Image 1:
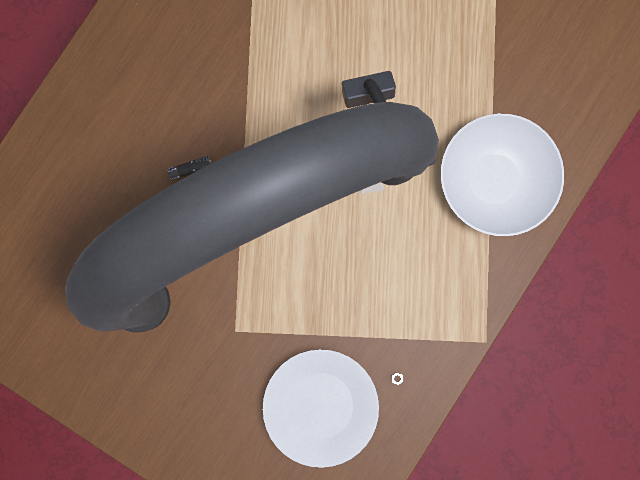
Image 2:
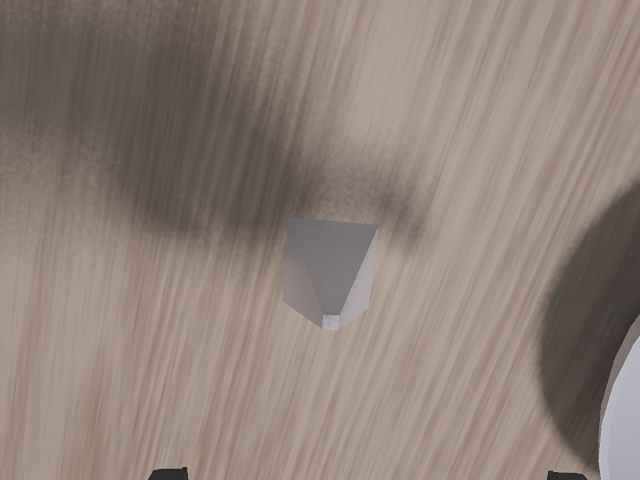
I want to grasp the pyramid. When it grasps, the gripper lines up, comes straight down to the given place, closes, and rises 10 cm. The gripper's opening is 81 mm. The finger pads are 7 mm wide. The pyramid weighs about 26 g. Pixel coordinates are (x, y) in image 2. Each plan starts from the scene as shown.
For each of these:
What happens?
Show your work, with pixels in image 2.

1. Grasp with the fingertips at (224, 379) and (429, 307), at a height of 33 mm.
Way in: clear.
Between the pads: nothing. They close 2 mm to the side of it.
Answer: The fingers miss it, and close on air.

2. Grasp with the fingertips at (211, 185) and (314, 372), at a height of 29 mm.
Way in: clear.
Between the pads: nothing. They close 3 mm to the side of it.
Answer: The fingers miss it, and close on air.

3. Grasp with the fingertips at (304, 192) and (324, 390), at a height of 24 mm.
Way in: clear.
The fingers overlap it by 30 mm from their tips.
Width at the pads: 23 mm
Once gripped, the pads press on it about 20° from head-on.
Weight: about 26 g
Center of mass: (329, 277), 6 mm horizontally from the middle of where it's gripped
The pads can hold that.
Answer: It's held firmly, and lifts cleanly.

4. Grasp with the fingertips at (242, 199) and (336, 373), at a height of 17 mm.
Way in: clear.
The fingers overlap it by 15 mm from their tips.
They meet a corner or a slope.
That's too steep for friction to hold.
Answer: It slips out as the fingers close.

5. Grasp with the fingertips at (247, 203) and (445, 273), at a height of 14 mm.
Way in: clear.
The fingers overlap it by 12 mm from their tips.
They meet a corner or a slope.
That's too steep for friction to hold.
Answer: It slips out as the fingers close.

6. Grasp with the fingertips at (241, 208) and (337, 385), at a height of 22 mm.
Way in: clear.
The fingers overlap it by 9 mm from their tips.
They meet a corner or a slope.
That's too steep for friction to hold.
Answer: It slips out as the fingers close.

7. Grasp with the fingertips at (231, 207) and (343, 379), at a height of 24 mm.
Way in: clear.
The fingers overlap it by 10 mm from their tips.
They meet a corner or a slope.
That's too steep for friction to hold.
Answer: It slips out as the fingers close.
